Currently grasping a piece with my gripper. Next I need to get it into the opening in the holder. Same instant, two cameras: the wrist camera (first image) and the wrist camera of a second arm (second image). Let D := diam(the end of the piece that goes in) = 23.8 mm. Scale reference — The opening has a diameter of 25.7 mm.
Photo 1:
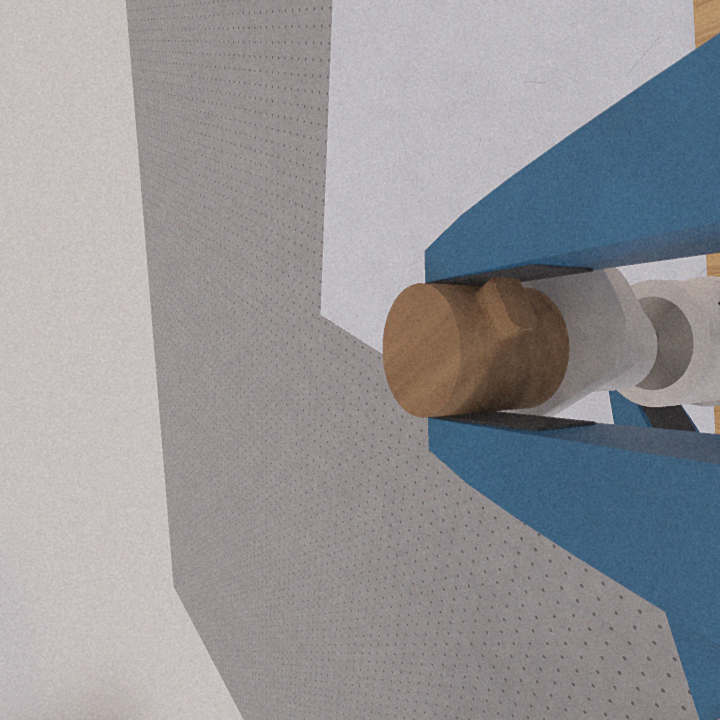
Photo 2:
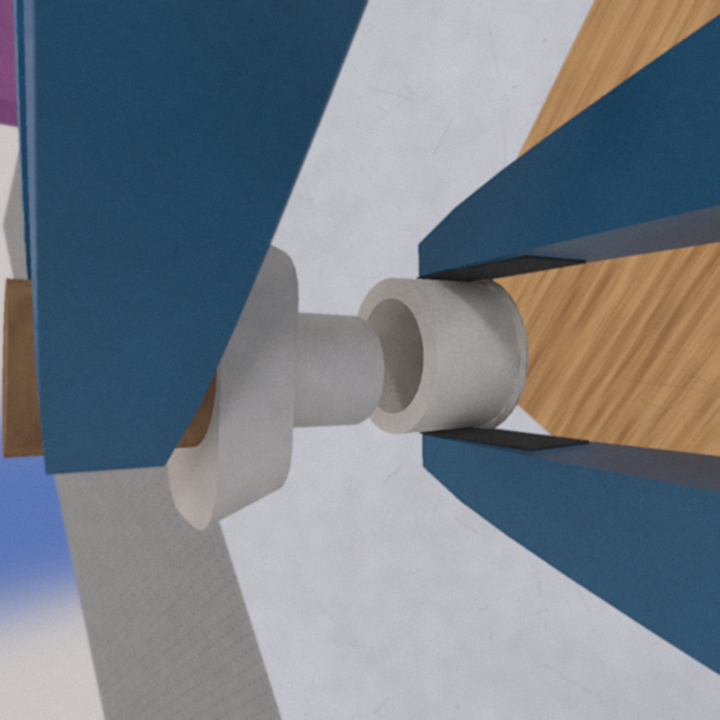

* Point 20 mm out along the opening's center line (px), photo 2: [308, 357]
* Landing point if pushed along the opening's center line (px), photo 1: [639, 345]
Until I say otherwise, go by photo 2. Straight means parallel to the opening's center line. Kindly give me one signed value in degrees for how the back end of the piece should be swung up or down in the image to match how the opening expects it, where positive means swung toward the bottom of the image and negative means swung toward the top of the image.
+2.0°
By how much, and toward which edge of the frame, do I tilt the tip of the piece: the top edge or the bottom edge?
2.0° toward the top edge
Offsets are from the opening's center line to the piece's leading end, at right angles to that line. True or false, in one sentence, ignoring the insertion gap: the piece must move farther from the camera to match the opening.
False, it must not move farther from the camera.
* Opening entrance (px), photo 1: [649, 343]
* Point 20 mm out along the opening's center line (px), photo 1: [598, 345]
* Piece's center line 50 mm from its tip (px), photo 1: [477, 349]
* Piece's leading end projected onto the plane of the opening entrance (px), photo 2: [386, 369]
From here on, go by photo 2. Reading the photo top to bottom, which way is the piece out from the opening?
Toward the bottom
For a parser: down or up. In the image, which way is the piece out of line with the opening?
down
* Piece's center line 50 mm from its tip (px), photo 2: [114, 368]
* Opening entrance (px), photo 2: [389, 356]
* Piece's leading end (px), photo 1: [619, 345]
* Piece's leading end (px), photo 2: [356, 370]
